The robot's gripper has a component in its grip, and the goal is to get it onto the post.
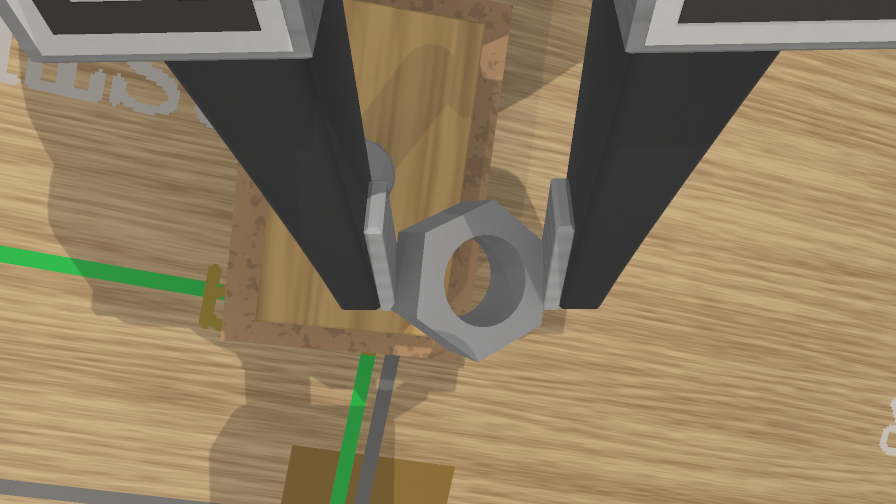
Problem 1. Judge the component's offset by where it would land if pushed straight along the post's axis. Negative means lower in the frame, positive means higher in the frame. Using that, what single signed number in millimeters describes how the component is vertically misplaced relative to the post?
-12.4 mm
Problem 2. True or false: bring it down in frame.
False
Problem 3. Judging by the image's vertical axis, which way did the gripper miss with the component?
Down
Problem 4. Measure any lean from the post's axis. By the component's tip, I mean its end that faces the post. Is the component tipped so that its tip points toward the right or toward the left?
Its tip points toward the left.
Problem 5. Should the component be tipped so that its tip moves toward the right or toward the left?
Its tip should move toward the right.
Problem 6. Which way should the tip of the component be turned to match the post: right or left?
Right
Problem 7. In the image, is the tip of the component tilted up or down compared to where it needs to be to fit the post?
down
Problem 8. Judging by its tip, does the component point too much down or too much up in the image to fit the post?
down
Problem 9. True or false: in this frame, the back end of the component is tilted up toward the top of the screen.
True
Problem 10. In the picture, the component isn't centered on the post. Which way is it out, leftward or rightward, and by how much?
Rightward, 11.0 mm
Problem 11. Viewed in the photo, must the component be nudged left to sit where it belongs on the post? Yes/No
Yes
